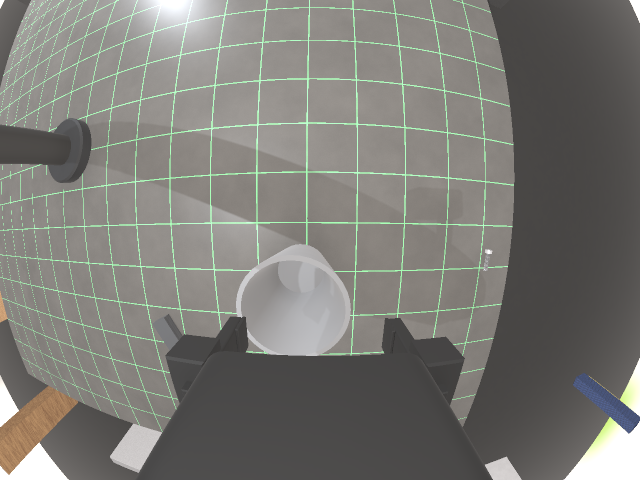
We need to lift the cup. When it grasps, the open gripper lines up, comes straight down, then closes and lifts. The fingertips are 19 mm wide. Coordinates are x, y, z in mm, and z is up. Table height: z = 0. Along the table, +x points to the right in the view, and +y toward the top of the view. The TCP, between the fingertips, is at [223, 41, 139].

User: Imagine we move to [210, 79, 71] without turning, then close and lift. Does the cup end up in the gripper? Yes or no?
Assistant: No

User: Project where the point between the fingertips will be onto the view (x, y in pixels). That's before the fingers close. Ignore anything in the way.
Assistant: [297, 244]
